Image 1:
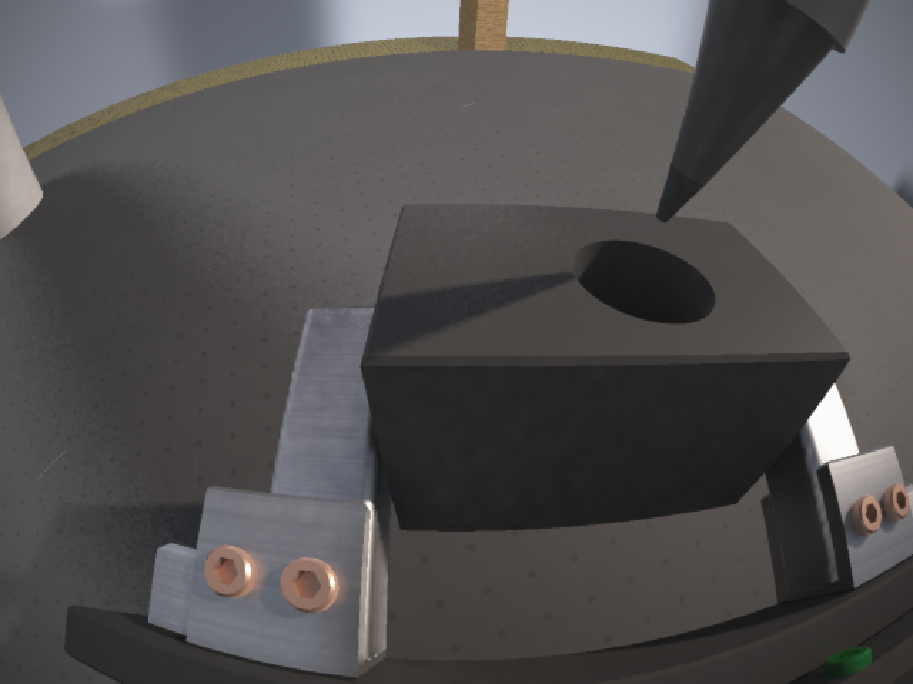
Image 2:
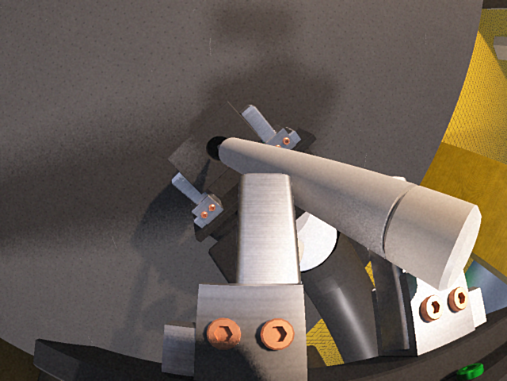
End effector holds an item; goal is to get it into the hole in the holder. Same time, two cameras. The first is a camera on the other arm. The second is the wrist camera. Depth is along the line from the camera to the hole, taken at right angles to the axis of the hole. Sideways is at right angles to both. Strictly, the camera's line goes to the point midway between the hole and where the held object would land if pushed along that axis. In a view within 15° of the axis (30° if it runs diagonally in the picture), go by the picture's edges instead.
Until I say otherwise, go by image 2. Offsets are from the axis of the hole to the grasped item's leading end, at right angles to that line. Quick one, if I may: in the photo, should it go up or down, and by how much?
Down, 2 mm
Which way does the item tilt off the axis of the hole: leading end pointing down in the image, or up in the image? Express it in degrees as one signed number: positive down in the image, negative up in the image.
-1
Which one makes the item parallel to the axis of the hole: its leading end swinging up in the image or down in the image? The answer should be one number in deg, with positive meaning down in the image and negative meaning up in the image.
1
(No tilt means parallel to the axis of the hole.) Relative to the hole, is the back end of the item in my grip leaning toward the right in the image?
Yes
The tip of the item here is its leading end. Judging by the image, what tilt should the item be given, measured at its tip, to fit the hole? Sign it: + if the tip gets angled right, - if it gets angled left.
16°
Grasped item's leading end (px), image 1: [661, 218]
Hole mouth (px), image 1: [645, 276]
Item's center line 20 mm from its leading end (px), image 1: [751, 56]
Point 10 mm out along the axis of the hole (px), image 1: [666, 192]
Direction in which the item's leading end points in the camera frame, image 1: [-0.20, 0.59, 0.78]
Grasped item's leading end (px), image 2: [218, 146]
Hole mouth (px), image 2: [219, 149]
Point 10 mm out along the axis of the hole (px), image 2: [219, 151]
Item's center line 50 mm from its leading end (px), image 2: [252, 159]
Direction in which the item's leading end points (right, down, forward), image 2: [-0.41, -0.27, 0.87]
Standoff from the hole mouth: 6 mm
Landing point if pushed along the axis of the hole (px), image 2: [218, 145]
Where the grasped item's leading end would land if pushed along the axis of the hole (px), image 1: [648, 267]
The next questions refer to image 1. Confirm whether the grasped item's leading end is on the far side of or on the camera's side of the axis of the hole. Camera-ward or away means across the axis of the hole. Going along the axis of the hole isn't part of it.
Far side
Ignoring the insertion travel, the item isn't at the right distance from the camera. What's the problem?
It's too far from the camera.
